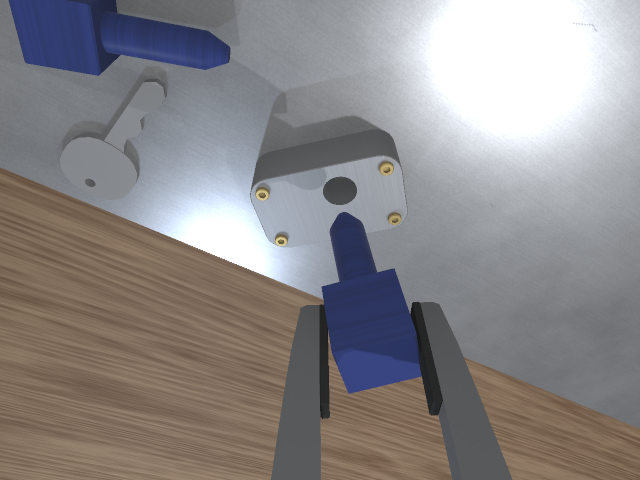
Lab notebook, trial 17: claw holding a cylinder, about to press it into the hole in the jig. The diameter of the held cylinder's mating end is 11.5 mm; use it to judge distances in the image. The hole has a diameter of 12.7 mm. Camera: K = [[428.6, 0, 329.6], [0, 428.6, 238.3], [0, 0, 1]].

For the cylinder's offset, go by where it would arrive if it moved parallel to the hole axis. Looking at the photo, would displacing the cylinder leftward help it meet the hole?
Yes
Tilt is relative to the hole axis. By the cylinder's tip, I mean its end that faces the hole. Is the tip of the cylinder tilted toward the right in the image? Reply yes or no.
no
